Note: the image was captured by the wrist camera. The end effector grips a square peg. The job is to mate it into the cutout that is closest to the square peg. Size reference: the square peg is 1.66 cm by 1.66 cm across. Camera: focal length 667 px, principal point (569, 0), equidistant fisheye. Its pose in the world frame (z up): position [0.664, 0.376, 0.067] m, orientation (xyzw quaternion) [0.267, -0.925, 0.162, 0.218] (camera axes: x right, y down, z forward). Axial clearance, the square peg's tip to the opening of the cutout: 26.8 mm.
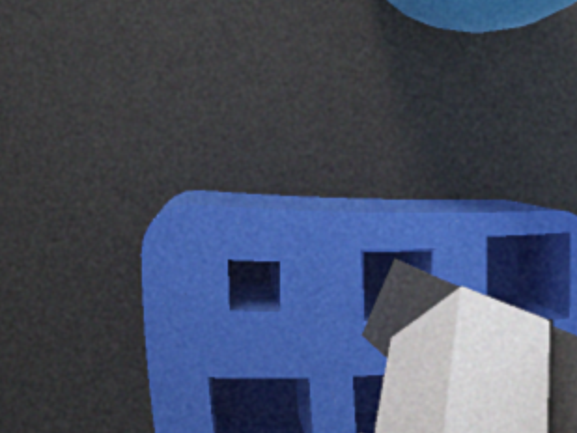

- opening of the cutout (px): (399, 286)
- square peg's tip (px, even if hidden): (412, 310)
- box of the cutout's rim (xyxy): [364, 251, 433, 321]
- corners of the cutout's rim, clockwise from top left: (364, 252), (433, 251), (433, 318), (364, 321)
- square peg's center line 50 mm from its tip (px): (550, 391)
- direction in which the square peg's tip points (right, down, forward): [-0.56, 0.18, 0.81]
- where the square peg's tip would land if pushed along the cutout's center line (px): (381, 282)
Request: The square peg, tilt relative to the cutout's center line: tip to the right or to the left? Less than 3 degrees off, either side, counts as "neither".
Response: left
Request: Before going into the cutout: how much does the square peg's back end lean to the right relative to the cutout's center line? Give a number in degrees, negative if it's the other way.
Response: 5
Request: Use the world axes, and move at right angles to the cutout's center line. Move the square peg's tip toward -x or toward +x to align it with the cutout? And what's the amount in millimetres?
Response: -x, 4.4 mm
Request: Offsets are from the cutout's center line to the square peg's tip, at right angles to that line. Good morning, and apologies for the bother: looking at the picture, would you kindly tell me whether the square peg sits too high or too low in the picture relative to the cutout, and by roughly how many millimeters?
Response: Too high, by 1.1 mm
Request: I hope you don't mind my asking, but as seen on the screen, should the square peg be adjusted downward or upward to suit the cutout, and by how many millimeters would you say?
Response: Downward, 1.1 mm
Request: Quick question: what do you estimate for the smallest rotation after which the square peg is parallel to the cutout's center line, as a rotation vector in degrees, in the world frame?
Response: [-3, 4, 0]
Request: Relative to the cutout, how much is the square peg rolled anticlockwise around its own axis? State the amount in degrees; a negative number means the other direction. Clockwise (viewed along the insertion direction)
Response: -25
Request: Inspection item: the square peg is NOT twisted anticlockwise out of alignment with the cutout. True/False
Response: True
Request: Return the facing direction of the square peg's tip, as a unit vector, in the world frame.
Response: [0.07, 0.04, -1.00]
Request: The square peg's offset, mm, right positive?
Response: -4.4 mm
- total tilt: 5 degrees
